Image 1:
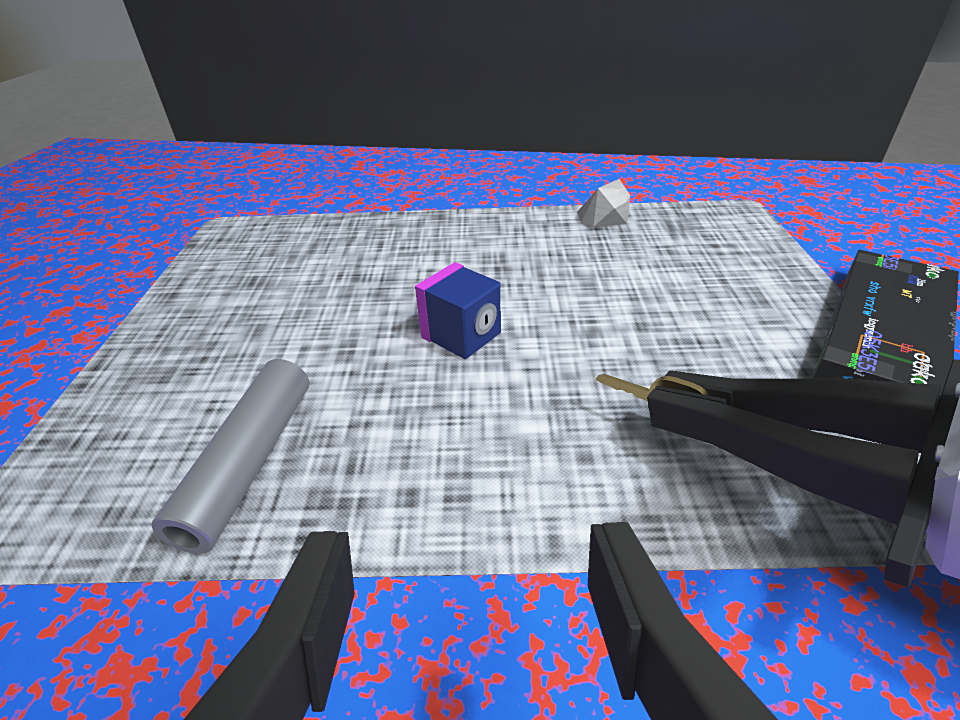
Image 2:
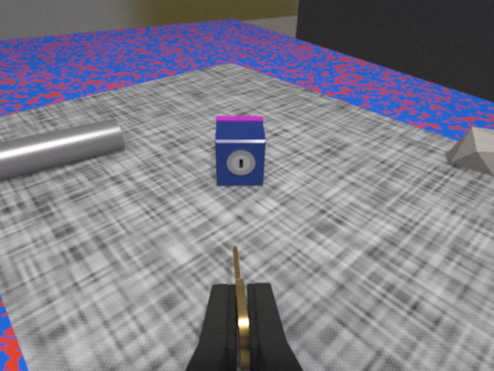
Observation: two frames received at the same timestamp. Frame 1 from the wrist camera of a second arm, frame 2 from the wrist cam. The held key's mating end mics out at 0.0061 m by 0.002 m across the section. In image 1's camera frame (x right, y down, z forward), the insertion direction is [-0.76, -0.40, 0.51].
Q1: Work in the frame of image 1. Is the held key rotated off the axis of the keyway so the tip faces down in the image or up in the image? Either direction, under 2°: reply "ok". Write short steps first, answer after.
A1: Tip at (597, 377)
20 mm back along its center line: (636, 391)
If it were straight, that would be at (634, 395)
The difference has a component of 4.8 px up in the image
At about 2.17 px/mm, that's 4.8 / 2.17 = 2.2 mm
Its tail end leans asin(2.2 / 20) = 6° that way, so its tip points down in the image
So: down
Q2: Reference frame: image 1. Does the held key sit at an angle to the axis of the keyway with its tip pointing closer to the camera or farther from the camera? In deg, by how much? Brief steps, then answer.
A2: If it were straight, the held key would be seen about 71° from end-on
It's seen about 69° from end-on
Its tail end leans 71 - 69 = 2° closer to the camera, so its tip points farther from the camera
So: farther, 2°
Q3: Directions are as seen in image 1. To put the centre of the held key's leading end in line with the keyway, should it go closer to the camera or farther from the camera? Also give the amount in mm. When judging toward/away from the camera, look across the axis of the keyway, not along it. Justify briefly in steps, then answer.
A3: Image 1: tip at (597, 377), keyway at (486, 319)
Image 2: tip at (234, 247), keyway at (241, 163)
Let g be the gap along the axis, d the offset away from image 1's camera, and s the offset downward in image 1
s ≈ 2.8 mm
In image 1 it looks 60.2 mm out along the axis: 0.85 g + 0.53 d = 60.2
In image 2 it looks -4.3 mm across the axis (right is positive): 0.69 d - 0.72 s = -4.3
Solving: g = 72.9 mm, d = -3.3 mm
So: farther, 3.3 mm
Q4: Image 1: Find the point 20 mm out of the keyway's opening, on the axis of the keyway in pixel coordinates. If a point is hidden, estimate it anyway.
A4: (514, 332)
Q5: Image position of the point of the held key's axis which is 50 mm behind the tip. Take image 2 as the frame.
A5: (244, 347)
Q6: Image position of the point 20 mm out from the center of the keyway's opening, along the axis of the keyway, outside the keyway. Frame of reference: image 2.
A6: (241, 181)
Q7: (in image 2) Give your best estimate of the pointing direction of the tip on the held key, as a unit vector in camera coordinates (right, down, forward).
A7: [-0.10, -0.51, 0.86]
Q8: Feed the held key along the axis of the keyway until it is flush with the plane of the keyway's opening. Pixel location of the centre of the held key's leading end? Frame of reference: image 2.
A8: (234, 163)
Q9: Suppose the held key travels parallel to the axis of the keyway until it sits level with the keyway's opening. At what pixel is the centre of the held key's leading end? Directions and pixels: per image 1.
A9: (481, 322)
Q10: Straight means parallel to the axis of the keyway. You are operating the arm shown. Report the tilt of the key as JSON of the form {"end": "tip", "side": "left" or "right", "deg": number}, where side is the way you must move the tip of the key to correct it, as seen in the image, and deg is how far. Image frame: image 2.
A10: {"end": "tip", "side": "right", "deg": 4}
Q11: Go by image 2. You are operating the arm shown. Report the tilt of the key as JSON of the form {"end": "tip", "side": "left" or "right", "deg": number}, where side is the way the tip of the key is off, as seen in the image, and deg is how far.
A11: {"end": "tip", "side": "left", "deg": 4}
